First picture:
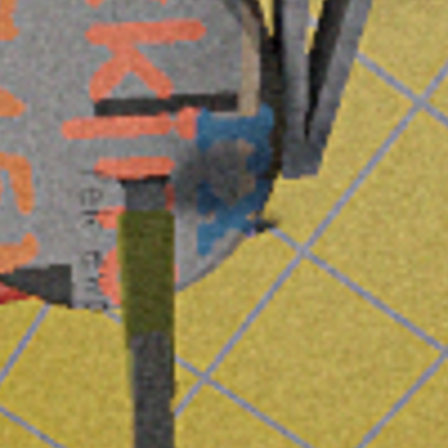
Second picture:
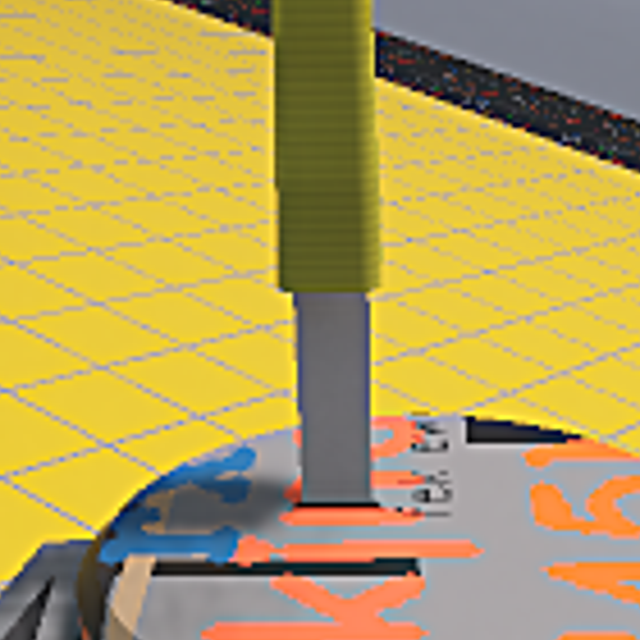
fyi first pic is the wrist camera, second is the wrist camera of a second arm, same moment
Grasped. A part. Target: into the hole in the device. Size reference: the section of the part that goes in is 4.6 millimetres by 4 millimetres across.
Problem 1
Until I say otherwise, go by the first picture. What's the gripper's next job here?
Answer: It's lined up and straight, so push it straight in.
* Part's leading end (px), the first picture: [143, 192]
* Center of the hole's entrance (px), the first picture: [143, 191]
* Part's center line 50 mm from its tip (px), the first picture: [152, 412]
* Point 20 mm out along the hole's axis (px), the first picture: [146, 266]
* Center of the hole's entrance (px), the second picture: [338, 497]
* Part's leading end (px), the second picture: [337, 495]
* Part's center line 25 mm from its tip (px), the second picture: [326, 102]
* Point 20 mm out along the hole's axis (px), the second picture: [329, 192]
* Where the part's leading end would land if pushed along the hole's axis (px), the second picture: [338, 497]
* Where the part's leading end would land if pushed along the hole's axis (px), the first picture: [143, 191]
